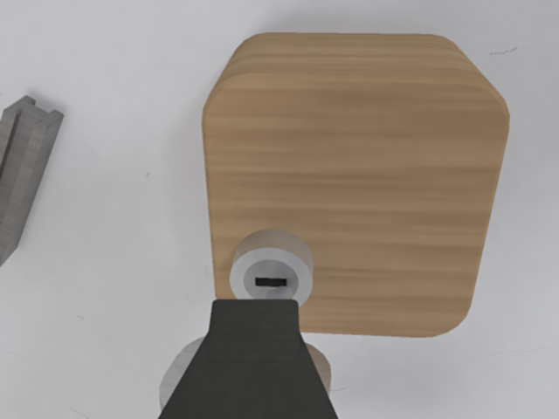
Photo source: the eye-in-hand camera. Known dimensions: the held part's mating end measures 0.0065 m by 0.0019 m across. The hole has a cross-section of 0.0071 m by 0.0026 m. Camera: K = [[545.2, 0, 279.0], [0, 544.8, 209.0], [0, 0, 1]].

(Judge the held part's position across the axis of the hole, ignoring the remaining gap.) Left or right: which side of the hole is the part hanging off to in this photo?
right
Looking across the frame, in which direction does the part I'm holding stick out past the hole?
To the right.
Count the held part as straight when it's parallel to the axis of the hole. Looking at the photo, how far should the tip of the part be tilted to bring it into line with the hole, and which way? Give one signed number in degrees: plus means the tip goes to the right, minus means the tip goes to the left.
-8°
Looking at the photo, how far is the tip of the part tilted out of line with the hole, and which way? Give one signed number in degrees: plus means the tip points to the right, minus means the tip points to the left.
8°
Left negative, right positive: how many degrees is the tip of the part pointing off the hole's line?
8°
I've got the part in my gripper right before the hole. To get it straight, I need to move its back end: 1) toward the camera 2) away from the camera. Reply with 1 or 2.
2
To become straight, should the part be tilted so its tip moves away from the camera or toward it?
It should be tilted so its tip moves toward the camera.
